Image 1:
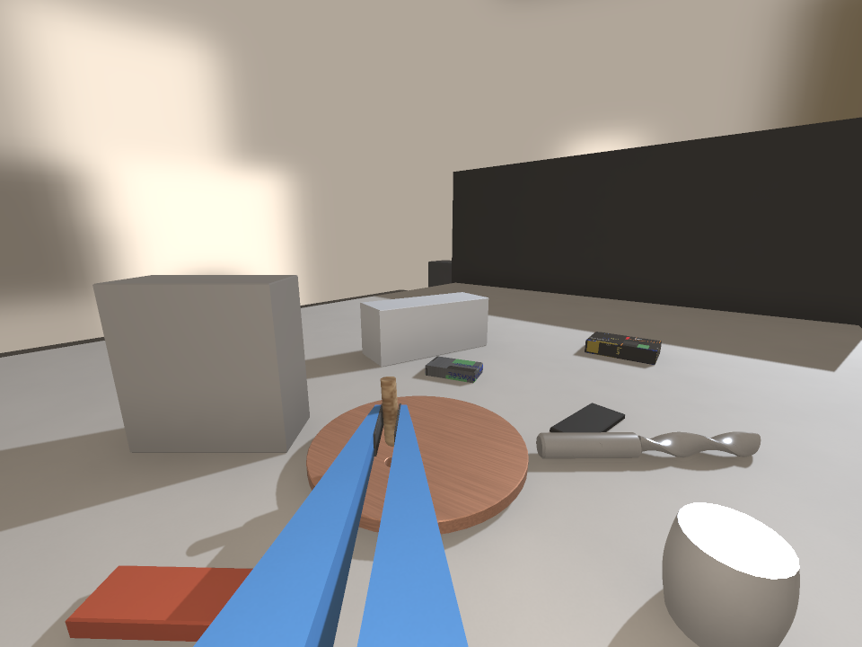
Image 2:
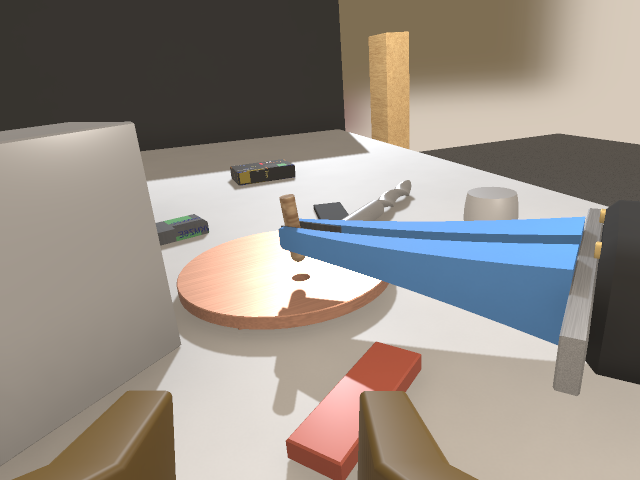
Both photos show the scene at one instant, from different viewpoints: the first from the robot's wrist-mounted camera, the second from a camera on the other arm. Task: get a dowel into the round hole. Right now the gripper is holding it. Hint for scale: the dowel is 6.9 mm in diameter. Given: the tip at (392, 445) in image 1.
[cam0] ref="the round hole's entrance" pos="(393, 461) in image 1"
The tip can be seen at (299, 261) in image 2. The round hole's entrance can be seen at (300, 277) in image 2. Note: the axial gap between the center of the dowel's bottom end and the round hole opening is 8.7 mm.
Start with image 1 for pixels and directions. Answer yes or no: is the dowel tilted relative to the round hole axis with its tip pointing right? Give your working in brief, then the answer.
Tip at (392, 445)
30 mm back along its center line: (388, 383)
If it were straight, that would be at (391, 385)
The difference has a component of 2.8 px left
At about 2.26 px/mm, that's 2.8 / 2.26 = 1.2 mm
Its rear end leans asin(1.2 / 30) = 2° that way, so its tip points right
Answer: yes
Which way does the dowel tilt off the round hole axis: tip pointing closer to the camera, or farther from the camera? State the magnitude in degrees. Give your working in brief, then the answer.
Tip at (392, 445)
30 mm back along its center line: (388, 383)
If it were straight, that would be at (391, 385)
The difference has a component of 2.1 px farther from the camera
At about 0.89 px/mm, that's 2.1 / 0.89 = 2.4 mm
Its rear end leans asin(2.4 / 30) = 5° that way, so its tip points closer to the camera
Answer: closer, 5°
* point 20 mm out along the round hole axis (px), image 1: (392, 423)
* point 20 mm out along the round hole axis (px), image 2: (297, 238)
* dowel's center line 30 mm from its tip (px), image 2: (287, 200)
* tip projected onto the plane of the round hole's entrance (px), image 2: (301, 277)
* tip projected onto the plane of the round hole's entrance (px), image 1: (393, 461)
